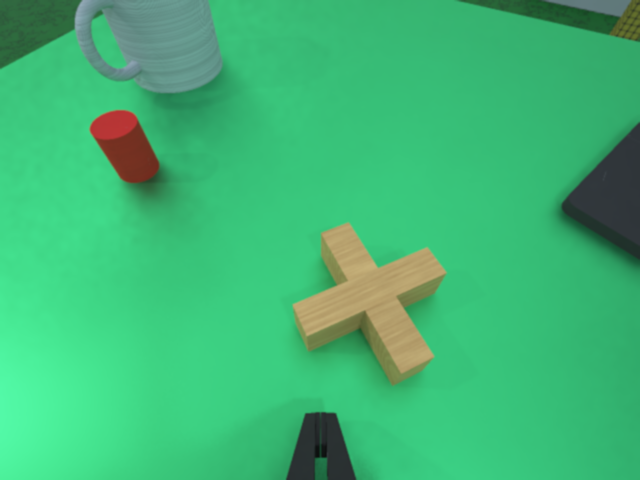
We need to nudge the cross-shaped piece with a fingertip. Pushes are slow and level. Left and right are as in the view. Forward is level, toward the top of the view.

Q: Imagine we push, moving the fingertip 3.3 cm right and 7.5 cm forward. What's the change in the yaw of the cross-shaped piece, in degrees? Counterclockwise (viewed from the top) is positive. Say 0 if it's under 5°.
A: 0

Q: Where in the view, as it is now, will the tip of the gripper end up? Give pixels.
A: [378, 272]

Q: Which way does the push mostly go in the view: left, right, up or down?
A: up

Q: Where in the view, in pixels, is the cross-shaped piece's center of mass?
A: [369, 298]

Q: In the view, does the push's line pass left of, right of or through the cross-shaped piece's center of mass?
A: Through it
